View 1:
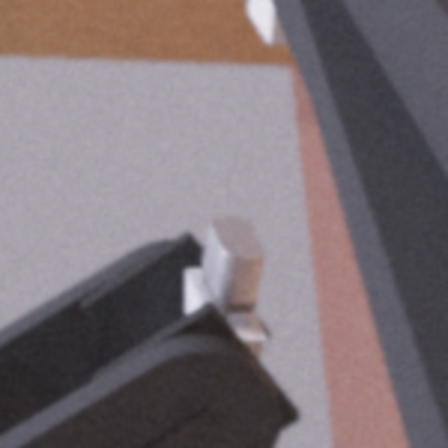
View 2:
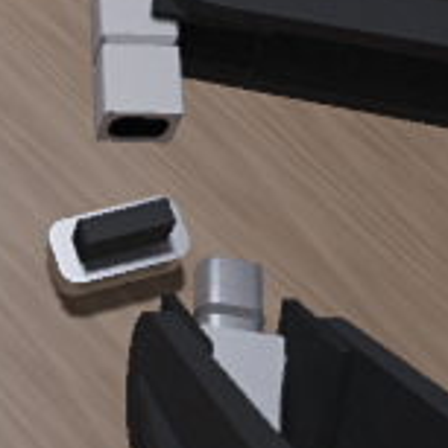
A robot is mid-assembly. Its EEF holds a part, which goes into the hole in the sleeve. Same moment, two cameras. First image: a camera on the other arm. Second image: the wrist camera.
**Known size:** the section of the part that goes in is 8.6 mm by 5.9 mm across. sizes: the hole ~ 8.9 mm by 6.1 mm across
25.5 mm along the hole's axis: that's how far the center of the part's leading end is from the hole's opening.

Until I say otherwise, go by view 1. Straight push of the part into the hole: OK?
No. Swing the part's tail end 4 degrees right and 4 degrees toward the camera, pivoting on its leading end. Roll it 6 degrees counterclockwise, as seen from its tail end. Move the part 4.5 mm right and 10.8 mm away from the camera. Then guide it straight in.
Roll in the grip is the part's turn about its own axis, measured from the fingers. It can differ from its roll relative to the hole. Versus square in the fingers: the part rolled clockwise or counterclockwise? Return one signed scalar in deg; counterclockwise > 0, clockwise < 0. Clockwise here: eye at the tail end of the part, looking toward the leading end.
-6
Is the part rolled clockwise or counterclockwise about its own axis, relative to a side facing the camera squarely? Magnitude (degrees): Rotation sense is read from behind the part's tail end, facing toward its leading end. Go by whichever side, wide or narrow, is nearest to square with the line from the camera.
Clockwise, 23 degrees
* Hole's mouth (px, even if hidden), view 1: (290, 27)
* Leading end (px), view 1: (236, 236)
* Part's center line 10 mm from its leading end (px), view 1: (226, 300)
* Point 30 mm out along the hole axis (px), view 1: (272, 229)
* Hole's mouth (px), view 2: (138, 127)
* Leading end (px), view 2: (228, 268)
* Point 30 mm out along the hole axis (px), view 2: (148, 315)
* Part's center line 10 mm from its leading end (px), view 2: (228, 336)
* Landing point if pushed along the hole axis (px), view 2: (214, 103)
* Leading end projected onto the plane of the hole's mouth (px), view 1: (252, 54)
